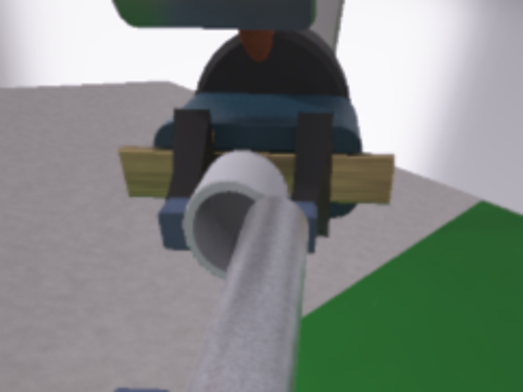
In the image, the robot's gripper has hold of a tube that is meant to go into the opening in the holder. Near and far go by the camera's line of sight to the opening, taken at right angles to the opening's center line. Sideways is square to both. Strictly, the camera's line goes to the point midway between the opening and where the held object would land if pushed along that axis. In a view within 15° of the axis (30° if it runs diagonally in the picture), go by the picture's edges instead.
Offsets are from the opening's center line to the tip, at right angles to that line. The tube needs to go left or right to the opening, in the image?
Left
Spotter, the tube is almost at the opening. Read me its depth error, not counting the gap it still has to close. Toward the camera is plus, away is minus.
+6.0 mm
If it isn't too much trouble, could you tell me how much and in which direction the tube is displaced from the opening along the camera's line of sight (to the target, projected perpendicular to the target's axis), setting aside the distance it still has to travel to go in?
6.0 mm toward the camera
